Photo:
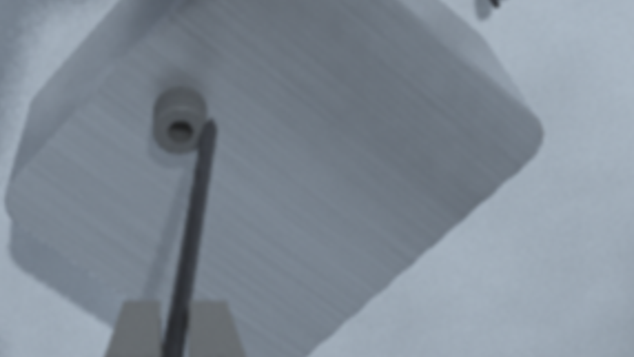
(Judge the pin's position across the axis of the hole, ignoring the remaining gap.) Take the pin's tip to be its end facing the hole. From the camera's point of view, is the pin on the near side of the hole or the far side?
The near side.
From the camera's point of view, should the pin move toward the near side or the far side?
Toward the far side.
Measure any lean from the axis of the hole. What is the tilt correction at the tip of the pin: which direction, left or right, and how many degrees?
Left, 6°
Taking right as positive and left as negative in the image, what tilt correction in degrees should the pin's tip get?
-6°
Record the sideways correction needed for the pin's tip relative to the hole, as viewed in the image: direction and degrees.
Left, 6°
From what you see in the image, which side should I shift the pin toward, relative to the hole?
The left
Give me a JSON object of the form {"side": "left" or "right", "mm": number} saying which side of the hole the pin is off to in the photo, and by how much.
{"side": "right", "mm": 5}
